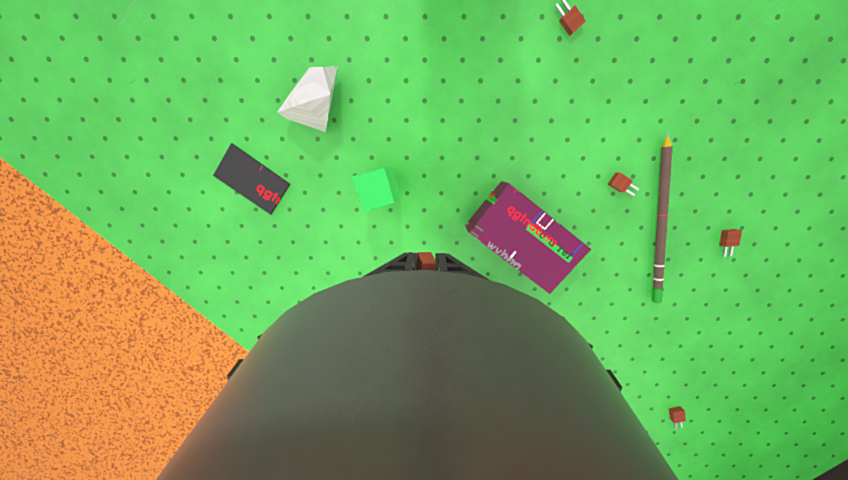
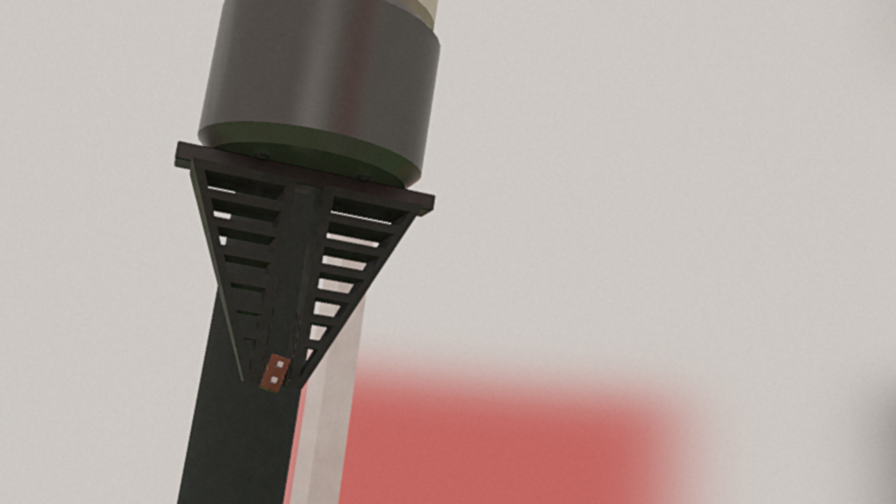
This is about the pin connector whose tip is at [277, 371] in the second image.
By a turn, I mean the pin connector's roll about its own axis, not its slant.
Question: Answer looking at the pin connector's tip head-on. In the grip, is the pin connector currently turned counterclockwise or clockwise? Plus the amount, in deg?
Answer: 11° clockwise
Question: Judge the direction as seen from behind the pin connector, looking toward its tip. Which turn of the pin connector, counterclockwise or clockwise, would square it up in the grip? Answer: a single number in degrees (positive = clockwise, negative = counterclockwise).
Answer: 11
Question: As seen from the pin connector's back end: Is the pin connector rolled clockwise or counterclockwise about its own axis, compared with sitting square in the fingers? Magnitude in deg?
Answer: 11° counterclockwise
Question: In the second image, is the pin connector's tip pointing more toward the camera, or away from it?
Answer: Toward
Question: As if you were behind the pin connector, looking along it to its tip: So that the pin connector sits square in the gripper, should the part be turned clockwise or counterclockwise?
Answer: Clockwise
